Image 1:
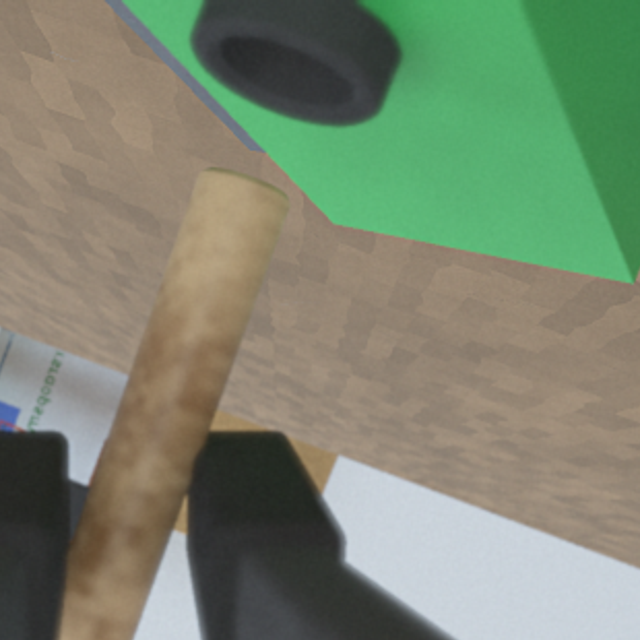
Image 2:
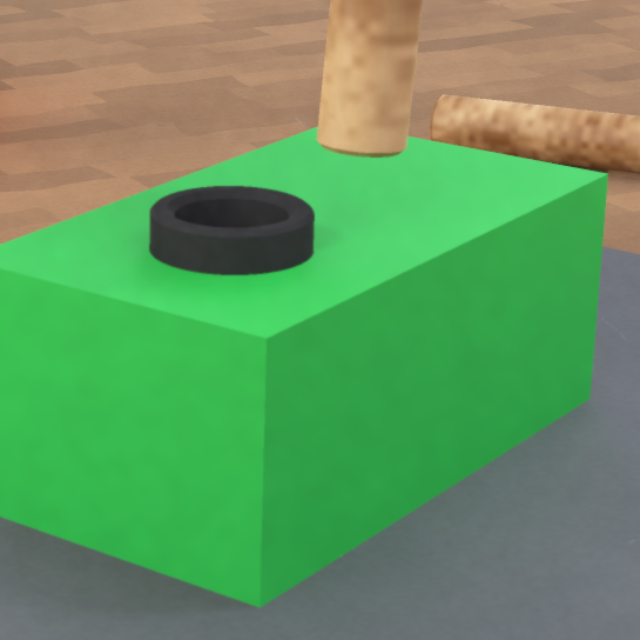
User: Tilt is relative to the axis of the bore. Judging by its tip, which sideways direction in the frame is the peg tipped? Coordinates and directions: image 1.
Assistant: Left
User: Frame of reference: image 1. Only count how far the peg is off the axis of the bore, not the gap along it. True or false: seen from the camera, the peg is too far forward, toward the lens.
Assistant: False
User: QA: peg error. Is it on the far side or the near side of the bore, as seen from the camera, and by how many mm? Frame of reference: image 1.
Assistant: Far side, 13 mm
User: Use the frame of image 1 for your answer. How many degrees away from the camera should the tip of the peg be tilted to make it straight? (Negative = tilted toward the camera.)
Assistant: 4.9°
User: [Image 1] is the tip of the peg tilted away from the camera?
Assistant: no
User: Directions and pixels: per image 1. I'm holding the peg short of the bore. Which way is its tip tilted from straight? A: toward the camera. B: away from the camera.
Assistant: A
